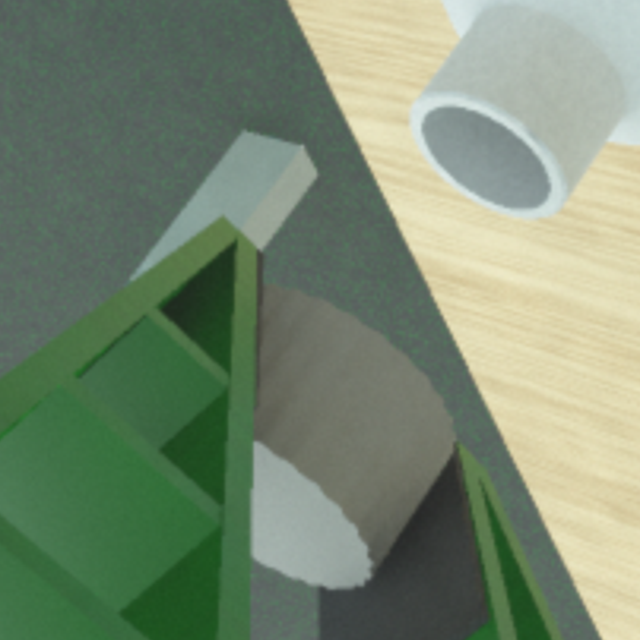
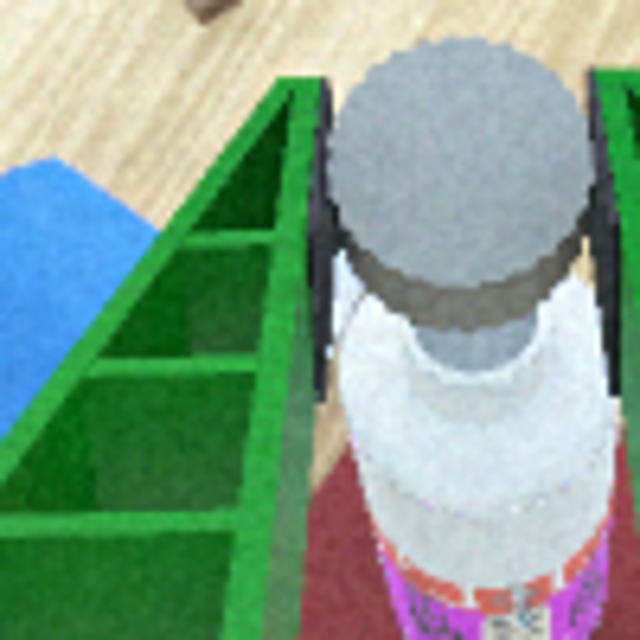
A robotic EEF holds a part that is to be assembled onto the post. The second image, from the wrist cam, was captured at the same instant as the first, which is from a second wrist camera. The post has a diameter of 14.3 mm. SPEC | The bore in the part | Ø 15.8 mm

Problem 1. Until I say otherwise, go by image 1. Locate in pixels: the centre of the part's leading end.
[334, 379]
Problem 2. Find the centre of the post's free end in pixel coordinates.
[485, 159]
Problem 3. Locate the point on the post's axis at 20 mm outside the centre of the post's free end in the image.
[350, 351]
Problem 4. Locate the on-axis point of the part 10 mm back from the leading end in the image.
[263, 480]
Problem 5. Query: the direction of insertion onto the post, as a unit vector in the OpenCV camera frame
[0.54, -0.78, 0.31]
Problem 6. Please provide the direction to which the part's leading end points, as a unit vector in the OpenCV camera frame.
[0.53, -0.76, 0.38]
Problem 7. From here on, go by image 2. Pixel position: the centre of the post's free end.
[474, 312]
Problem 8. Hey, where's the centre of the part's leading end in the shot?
[461, 211]
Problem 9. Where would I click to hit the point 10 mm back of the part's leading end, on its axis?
[460, 167]
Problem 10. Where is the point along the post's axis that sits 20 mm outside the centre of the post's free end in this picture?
[466, 224]
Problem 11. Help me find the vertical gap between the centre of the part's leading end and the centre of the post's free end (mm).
22.4 mm
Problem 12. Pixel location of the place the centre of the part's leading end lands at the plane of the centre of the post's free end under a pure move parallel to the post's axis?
[470, 310]
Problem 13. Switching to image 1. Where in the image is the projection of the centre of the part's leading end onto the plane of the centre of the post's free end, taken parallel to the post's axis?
[486, 162]
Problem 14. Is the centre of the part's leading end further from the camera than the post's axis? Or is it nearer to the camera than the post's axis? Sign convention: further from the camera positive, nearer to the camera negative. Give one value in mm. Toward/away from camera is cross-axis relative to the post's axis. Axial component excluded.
0.3
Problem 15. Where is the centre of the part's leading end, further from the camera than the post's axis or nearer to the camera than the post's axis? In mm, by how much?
further, 0.3 mm
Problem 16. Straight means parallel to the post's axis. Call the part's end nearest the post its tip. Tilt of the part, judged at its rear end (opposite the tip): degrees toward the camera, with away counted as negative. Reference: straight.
4°
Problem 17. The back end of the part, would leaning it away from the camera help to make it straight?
Yes
